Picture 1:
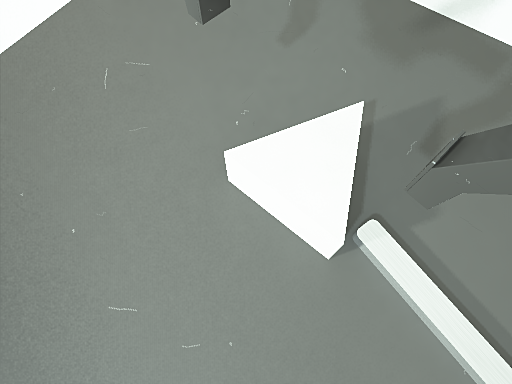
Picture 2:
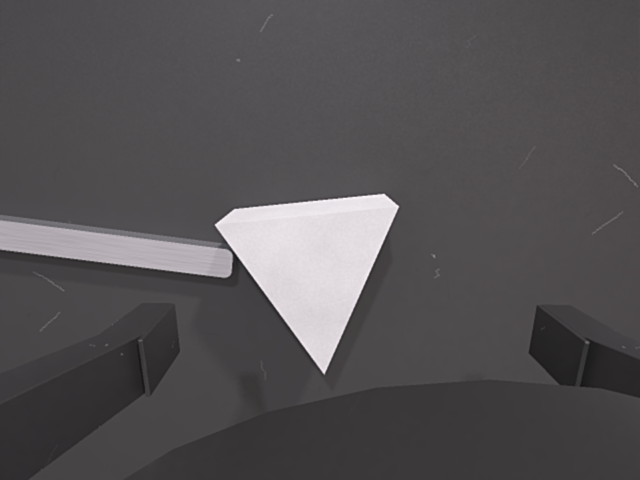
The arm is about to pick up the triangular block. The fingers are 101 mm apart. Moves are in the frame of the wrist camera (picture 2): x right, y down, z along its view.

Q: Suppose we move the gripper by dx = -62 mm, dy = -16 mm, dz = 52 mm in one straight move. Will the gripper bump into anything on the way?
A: Yes.
